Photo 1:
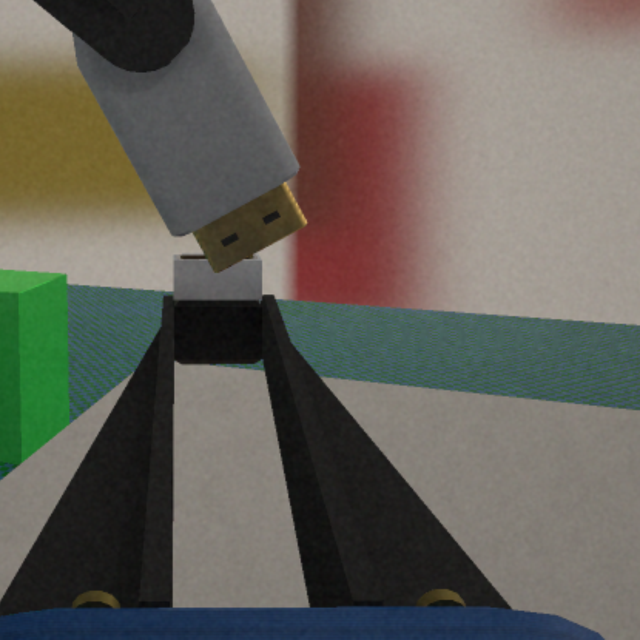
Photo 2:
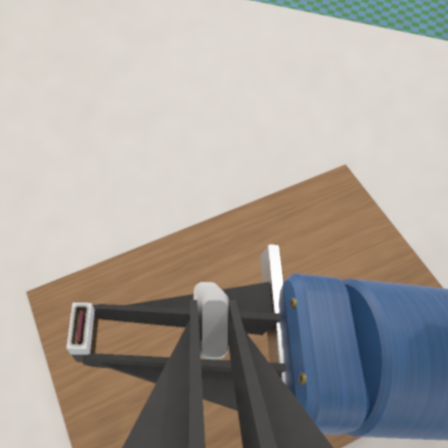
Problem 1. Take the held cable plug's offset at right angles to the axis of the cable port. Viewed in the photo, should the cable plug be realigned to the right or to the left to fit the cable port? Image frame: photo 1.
Left
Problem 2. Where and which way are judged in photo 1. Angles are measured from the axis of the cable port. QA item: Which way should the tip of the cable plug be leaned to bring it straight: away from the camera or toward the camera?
The tip should be leaned 4° toward the camera.
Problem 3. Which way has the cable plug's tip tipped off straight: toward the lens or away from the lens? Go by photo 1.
Away from the lens, by 4°.
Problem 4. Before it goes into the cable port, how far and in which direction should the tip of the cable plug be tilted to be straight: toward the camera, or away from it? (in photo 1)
4° toward the camera
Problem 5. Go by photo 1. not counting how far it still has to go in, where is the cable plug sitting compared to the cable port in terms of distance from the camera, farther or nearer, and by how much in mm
nearer, 52 mm
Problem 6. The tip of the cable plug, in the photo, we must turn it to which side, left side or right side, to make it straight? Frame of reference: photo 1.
left
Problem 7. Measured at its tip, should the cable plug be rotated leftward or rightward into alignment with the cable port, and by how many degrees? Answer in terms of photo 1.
Leftward, 28°
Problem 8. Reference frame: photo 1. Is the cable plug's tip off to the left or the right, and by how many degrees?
The right, 28°
